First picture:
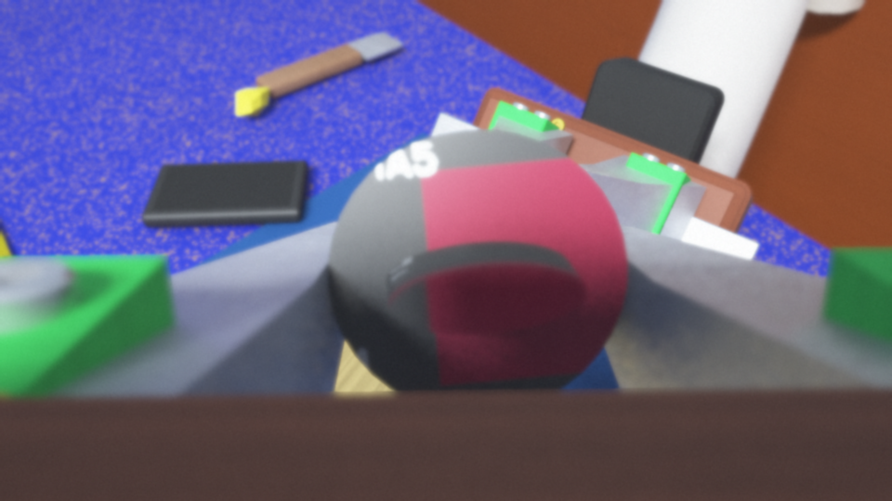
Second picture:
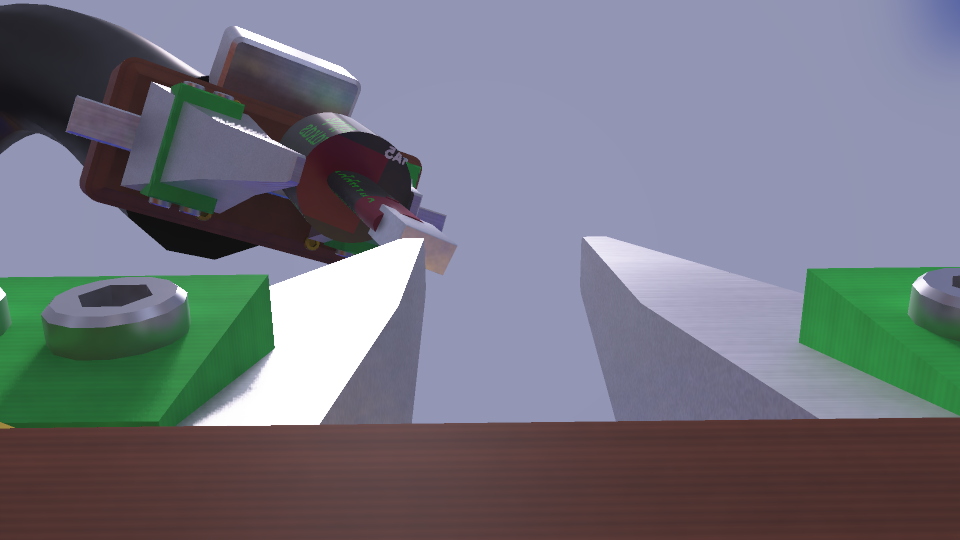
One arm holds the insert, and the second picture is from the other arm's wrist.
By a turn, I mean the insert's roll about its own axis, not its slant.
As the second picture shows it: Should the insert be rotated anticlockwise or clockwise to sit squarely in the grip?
Anticlockwise
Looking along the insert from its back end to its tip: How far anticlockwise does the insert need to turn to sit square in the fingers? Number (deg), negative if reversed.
-4.7
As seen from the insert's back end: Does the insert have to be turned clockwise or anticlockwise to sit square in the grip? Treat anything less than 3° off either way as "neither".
Clockwise
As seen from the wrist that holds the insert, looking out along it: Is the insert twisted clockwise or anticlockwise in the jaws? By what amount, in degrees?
Anticlockwise, 4.7°
